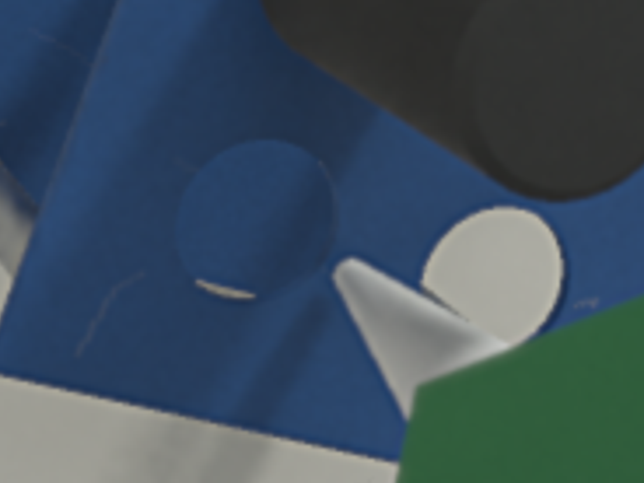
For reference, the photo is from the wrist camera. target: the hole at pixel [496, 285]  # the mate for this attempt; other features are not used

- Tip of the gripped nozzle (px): (350, 275)
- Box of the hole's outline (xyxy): [421, 208, 569, 362]
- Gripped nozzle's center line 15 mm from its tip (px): (405, 331)
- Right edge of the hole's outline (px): (569, 273)
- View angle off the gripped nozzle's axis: 21°
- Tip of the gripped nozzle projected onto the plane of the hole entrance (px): (342, 268)
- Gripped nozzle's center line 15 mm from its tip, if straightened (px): (420, 334)
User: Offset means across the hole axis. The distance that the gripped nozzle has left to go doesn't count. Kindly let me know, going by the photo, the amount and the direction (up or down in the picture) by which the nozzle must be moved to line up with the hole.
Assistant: Down, 3.3 mm
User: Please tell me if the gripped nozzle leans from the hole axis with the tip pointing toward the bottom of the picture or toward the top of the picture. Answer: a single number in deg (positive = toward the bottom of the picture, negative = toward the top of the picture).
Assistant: 1
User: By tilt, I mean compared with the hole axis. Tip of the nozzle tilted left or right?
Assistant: Right
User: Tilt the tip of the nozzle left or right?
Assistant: Left
